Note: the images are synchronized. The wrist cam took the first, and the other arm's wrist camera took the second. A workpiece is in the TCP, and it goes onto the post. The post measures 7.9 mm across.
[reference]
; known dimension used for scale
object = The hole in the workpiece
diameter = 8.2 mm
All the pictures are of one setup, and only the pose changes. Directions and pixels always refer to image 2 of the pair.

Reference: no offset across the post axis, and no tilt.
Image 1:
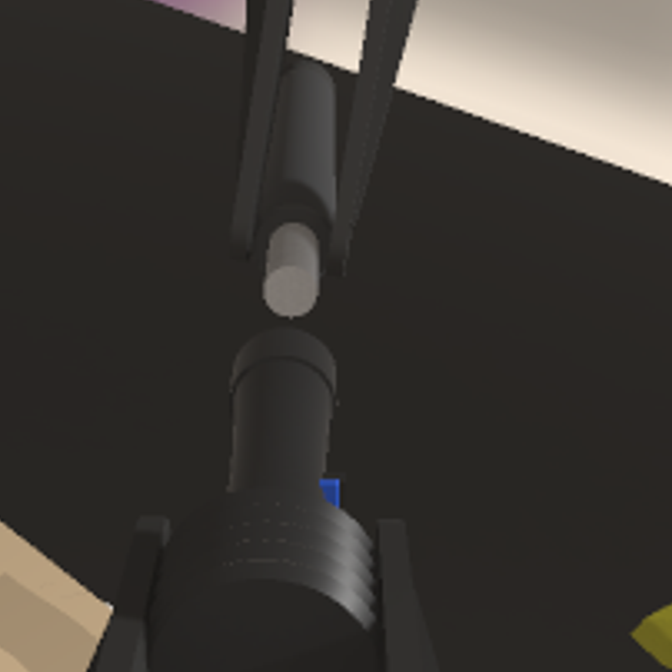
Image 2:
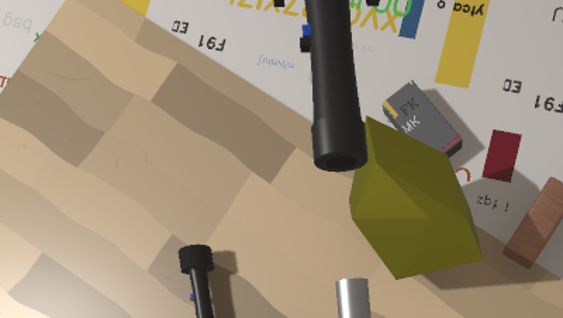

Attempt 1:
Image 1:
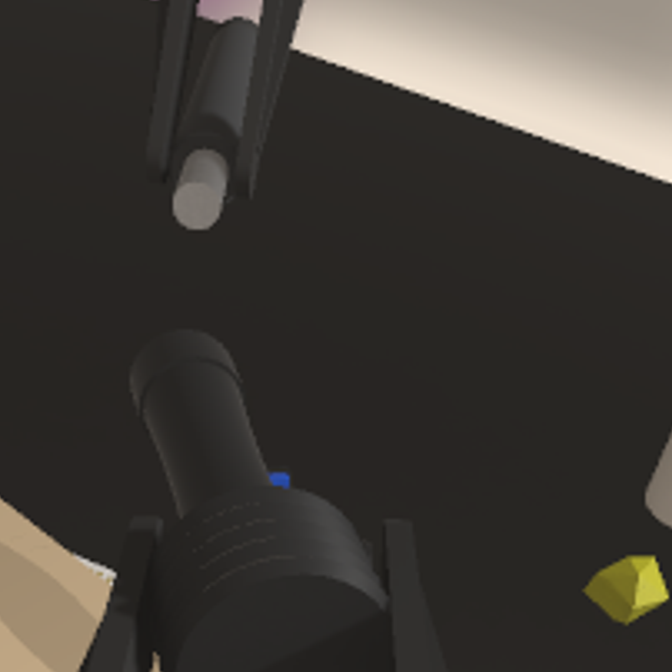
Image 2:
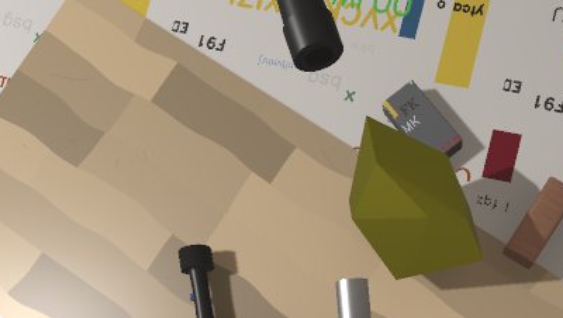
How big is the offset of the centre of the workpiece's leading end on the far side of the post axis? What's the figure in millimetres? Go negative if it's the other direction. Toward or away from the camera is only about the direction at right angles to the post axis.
+4
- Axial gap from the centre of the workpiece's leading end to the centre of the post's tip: 58 mm

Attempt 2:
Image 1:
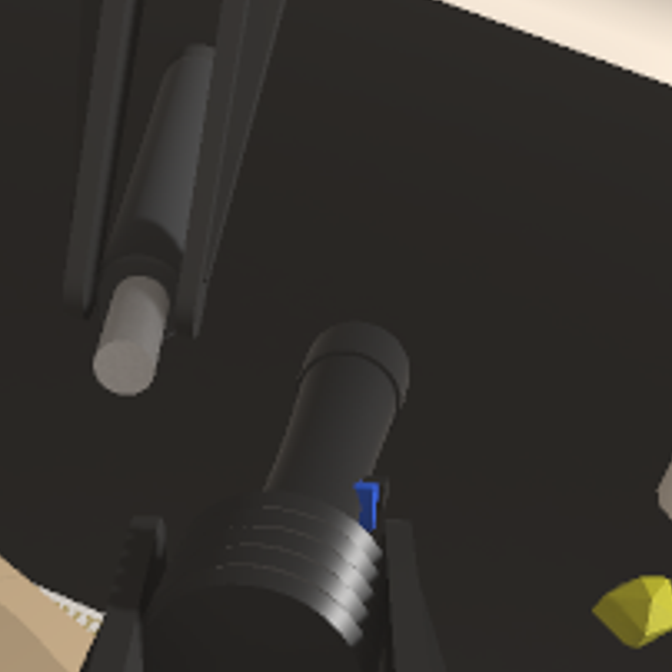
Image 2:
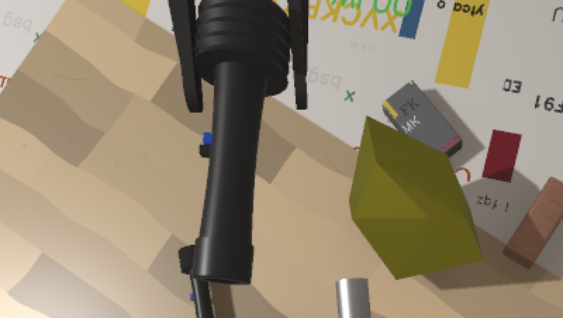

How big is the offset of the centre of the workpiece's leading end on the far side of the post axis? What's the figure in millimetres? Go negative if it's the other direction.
0
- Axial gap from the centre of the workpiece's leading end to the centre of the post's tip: 2 mm

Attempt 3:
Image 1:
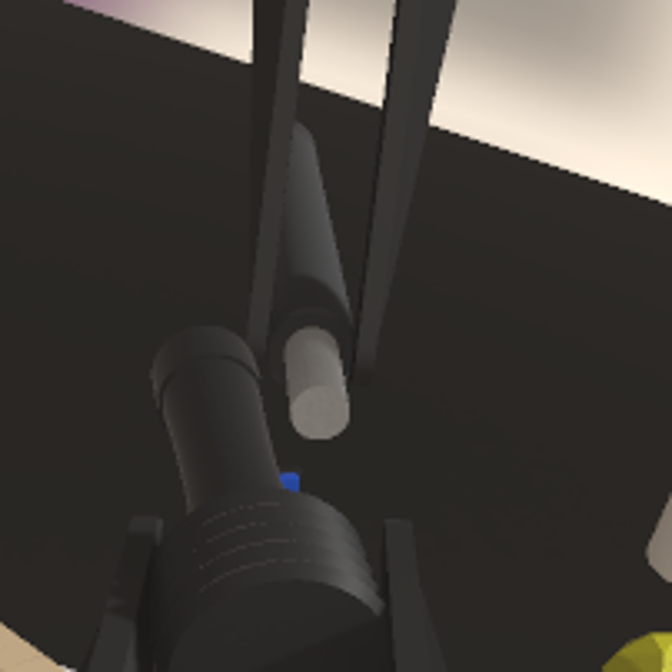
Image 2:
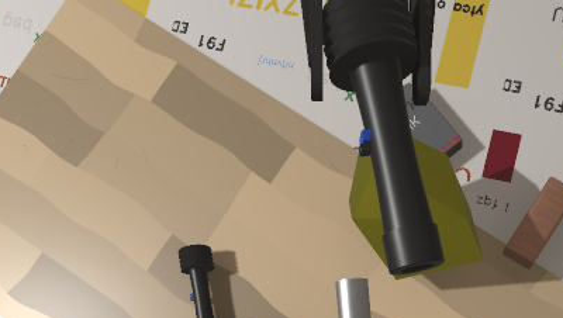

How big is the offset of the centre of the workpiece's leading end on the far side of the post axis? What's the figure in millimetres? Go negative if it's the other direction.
-4
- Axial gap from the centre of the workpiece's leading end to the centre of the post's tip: 1 mm

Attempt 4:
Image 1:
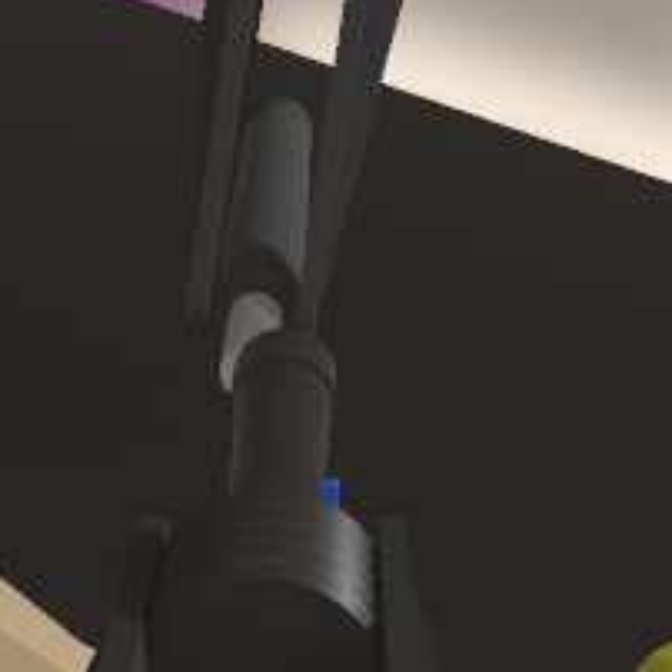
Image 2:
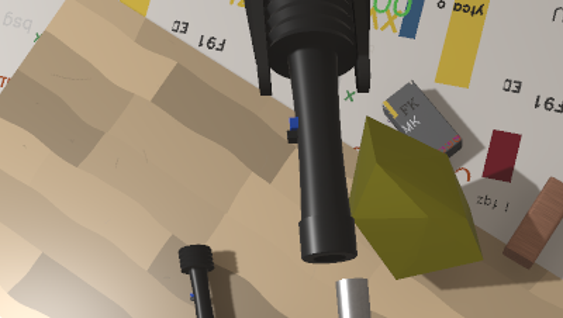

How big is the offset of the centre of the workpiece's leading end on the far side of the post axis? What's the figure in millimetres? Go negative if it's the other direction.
-3
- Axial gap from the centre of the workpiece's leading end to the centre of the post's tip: 5 mm

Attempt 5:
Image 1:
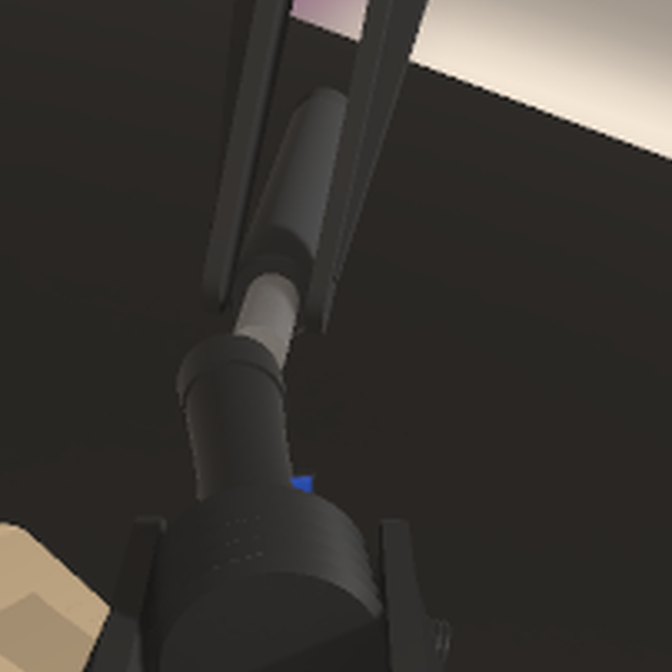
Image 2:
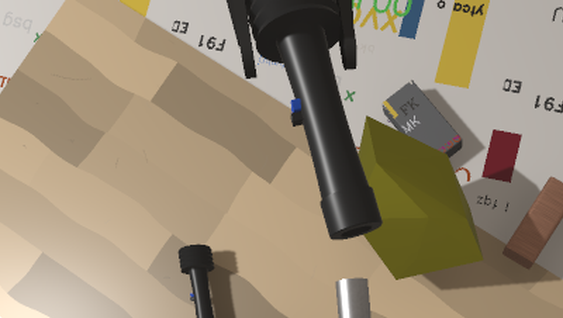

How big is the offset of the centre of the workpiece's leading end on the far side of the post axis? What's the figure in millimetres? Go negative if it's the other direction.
-1
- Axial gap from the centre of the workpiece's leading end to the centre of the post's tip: 12 mm
